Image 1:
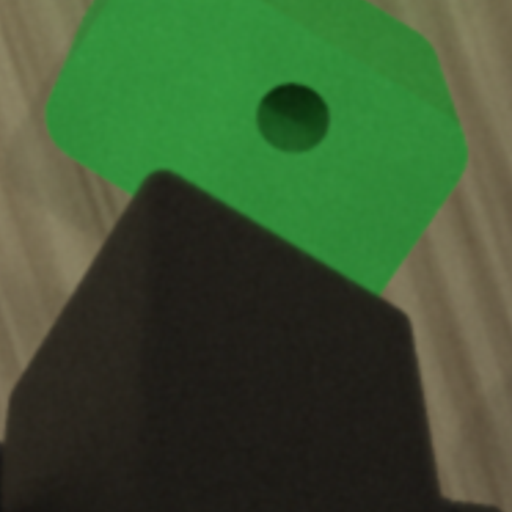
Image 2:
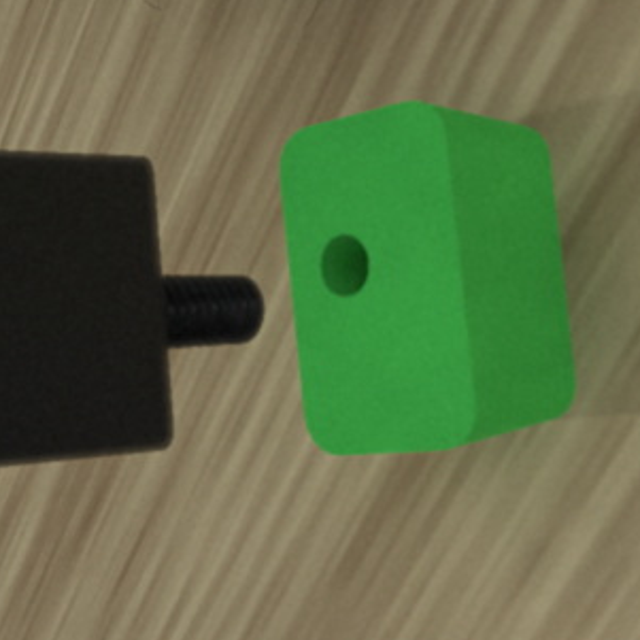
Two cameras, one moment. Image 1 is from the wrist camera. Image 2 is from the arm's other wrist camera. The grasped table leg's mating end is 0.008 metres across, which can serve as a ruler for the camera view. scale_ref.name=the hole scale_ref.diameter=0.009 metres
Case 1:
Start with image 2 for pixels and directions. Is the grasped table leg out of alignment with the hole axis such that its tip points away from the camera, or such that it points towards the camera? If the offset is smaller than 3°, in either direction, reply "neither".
Towards

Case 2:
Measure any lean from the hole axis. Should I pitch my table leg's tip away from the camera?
Yes.

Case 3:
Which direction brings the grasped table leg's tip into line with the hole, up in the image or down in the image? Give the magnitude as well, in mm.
Up, 5.1 mm

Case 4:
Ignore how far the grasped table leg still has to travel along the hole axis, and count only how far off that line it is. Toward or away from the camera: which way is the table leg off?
Toward the camera

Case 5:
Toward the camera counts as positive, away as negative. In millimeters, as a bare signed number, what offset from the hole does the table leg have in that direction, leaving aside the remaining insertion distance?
8.7
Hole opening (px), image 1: (293, 118)
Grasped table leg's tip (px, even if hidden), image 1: (206, 260)
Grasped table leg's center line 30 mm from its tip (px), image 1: (209, 441)
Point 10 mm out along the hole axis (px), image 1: (294, 154)
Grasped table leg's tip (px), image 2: (242, 309)
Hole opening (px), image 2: (344, 265)
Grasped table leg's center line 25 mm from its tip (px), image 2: (19, 316)
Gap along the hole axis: 27.0 mm
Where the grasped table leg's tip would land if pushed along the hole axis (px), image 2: (394, 300)
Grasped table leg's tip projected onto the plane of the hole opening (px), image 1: (216, 145)
